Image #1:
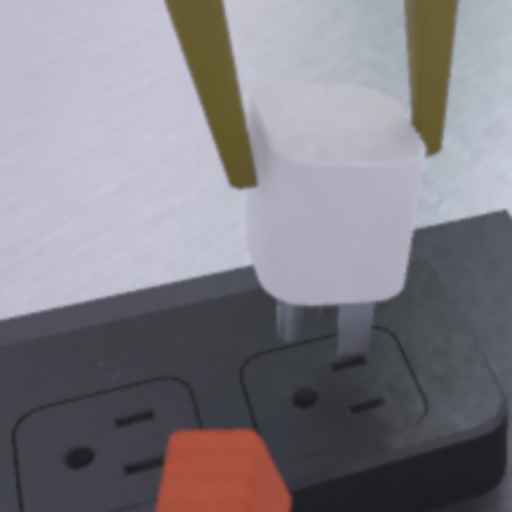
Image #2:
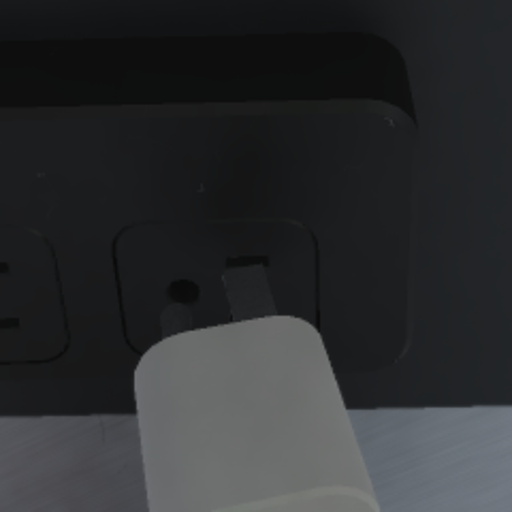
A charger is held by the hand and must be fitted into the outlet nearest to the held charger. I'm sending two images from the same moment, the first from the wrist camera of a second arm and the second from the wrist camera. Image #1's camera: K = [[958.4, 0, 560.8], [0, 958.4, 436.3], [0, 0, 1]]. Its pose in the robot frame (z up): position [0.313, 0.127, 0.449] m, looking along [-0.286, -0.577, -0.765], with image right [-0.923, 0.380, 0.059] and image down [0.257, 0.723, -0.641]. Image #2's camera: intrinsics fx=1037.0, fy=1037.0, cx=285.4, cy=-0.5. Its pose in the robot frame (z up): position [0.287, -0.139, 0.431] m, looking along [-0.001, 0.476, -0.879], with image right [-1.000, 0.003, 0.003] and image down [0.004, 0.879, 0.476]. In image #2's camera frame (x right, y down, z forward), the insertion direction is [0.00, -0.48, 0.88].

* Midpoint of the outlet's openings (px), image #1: (332, 389)
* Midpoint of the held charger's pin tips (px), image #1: (317, 333)
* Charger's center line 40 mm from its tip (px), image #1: (334, 156)
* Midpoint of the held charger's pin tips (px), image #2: (212, 306)
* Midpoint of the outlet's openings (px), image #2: (218, 292)
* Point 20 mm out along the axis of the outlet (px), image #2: (211, 387)
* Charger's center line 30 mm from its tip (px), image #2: (247, 463)
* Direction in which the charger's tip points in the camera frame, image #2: [-0.22, -0.44, 0.87]
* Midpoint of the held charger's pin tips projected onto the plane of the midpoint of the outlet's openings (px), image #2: (215, 262)
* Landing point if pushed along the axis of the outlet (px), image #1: (324, 367)
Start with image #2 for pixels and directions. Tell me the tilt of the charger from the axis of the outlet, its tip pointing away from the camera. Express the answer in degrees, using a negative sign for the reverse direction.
3
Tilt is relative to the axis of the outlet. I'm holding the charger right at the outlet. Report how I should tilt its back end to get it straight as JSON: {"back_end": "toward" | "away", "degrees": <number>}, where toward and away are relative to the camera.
{"back_end": "away", "degrees": 3}
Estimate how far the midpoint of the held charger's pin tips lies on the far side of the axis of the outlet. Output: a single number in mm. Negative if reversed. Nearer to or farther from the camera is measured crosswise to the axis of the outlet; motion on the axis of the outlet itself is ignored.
-7
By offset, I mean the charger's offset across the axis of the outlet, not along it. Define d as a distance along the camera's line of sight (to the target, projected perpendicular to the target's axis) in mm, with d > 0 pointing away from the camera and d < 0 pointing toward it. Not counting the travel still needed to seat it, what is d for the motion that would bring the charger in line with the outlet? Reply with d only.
7
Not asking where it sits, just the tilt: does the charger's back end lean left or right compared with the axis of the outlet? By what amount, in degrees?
Right, 12°
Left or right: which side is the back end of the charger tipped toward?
Right
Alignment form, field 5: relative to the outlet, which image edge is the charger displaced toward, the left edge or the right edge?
Left edge
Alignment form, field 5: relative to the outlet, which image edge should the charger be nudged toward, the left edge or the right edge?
Right edge
